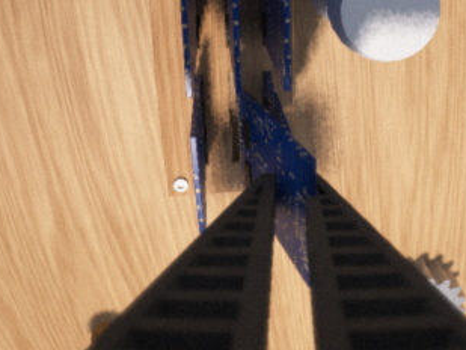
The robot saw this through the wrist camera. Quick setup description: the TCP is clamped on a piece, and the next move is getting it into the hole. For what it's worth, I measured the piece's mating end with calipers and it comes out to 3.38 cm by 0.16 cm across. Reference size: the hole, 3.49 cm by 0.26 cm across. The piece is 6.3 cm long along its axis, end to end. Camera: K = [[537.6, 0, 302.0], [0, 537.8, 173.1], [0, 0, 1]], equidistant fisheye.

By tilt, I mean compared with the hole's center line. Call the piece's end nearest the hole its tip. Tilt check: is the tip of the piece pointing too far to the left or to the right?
left

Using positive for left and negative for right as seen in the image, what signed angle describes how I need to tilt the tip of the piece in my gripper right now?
-12°

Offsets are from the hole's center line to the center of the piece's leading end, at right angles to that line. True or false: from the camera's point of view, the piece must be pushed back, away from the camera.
True

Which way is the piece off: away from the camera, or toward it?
toward

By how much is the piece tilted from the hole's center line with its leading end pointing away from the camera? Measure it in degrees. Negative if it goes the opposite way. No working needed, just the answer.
0

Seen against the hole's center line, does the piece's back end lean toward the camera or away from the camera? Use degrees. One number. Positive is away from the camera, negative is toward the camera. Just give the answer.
0
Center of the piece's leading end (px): (240, 134)
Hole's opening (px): (234, 118)
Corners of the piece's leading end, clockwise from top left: (236, 85), (241, 84), (245, 181), (241, 181)
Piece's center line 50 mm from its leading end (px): (292, 203)
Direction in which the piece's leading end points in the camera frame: [-0.36, -0.40, 0.85]
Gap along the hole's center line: 23 mm
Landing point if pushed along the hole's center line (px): (237, 111)
